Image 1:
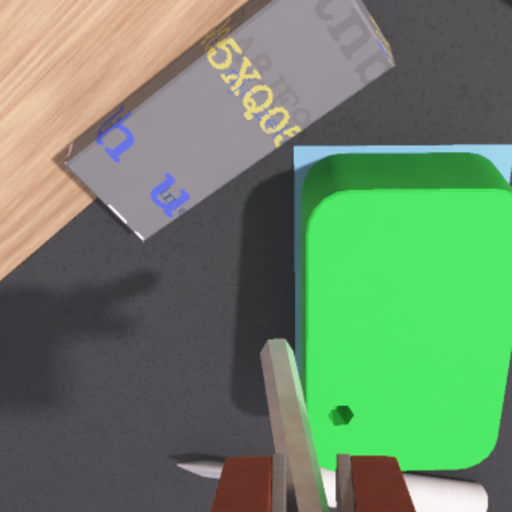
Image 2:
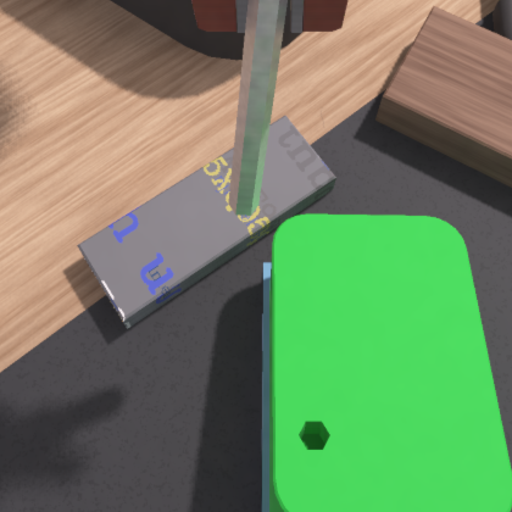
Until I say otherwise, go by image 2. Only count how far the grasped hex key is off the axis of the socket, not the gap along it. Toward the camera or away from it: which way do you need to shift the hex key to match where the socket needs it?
Toward
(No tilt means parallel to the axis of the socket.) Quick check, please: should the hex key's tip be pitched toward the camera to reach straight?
No
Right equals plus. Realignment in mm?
18 mm
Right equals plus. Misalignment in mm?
-18 mm
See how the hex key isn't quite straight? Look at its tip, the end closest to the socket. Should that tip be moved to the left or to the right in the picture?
Right
